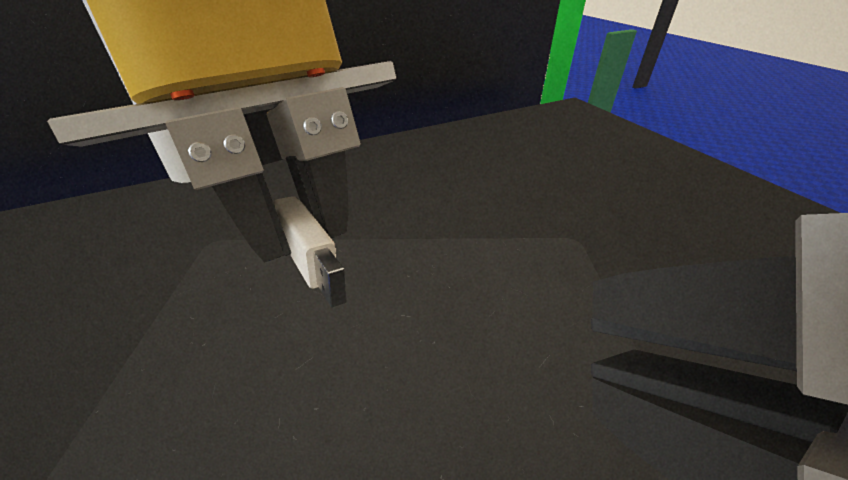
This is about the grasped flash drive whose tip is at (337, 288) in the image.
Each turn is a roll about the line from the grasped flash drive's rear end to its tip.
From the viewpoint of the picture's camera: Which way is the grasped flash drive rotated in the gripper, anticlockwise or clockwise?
clockwise
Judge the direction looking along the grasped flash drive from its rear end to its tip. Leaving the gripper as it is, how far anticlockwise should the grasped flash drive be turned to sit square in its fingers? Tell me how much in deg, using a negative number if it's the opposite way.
-7
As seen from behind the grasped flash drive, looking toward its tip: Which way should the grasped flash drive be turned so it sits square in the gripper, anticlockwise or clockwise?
clockwise
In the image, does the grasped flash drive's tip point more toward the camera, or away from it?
toward
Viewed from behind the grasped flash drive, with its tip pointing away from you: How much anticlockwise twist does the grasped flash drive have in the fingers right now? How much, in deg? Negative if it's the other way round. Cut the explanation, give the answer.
7
